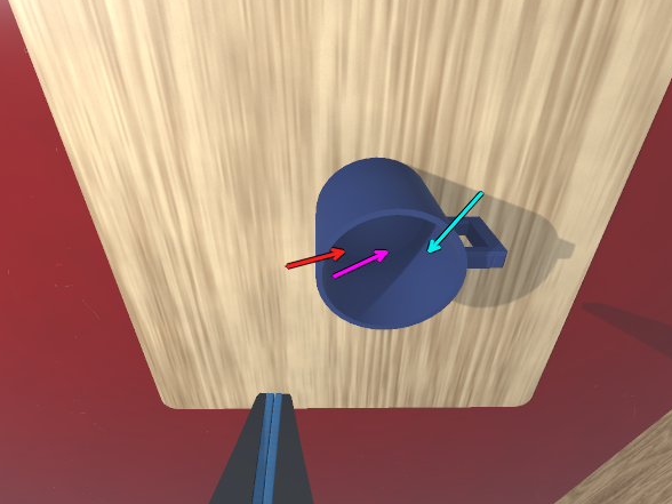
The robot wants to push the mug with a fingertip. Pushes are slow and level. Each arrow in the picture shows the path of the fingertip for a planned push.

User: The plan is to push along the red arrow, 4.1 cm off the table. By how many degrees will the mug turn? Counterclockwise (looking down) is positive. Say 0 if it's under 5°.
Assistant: 0
